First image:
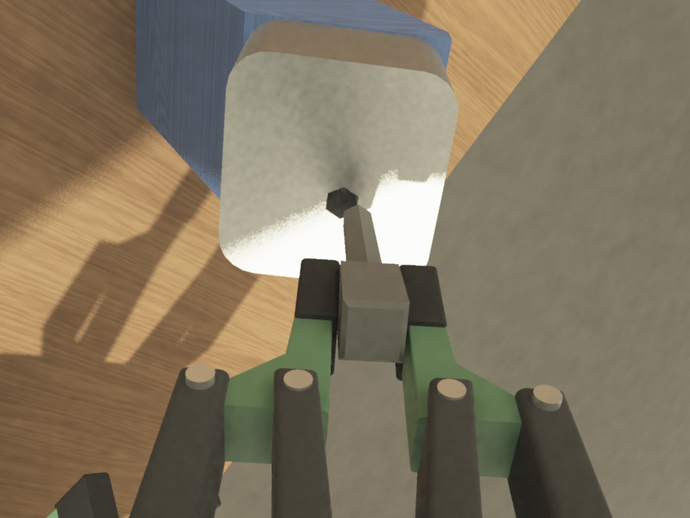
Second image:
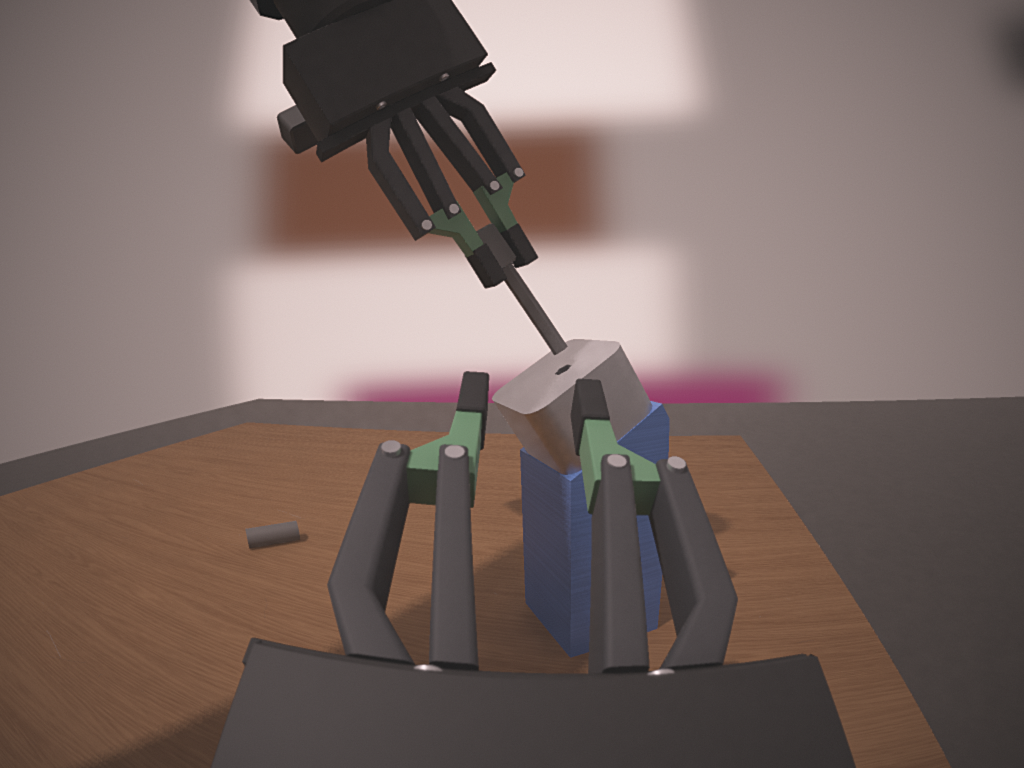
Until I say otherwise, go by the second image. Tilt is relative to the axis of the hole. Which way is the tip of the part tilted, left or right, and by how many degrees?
Right, 3 degrees
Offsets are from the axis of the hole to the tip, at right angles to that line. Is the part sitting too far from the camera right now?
Yes
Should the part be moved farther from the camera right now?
No
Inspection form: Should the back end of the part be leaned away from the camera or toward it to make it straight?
The back end should be leaned 10° toward the camera.
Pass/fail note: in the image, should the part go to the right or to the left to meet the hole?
To the left
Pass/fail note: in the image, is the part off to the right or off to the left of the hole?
Off to the right
